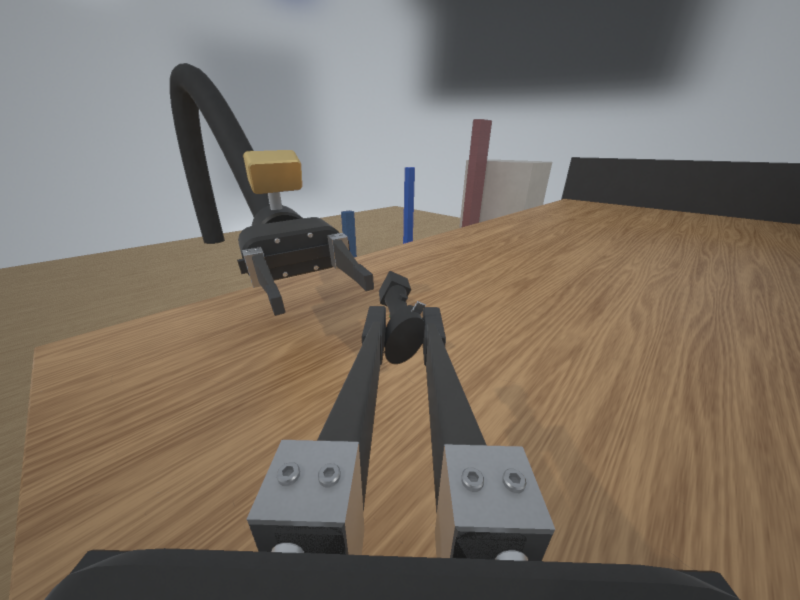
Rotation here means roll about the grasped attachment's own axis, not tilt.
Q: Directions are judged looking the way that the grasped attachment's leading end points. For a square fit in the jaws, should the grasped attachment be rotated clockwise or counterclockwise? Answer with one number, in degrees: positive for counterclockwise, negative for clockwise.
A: +26
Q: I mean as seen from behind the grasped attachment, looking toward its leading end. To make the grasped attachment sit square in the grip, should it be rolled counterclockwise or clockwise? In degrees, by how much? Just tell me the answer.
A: counterclockwise, 26 deg
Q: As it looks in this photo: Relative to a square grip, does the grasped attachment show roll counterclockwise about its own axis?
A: no
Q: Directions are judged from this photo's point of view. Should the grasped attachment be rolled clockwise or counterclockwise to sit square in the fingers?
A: counterclockwise
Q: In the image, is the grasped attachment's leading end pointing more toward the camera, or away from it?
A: away
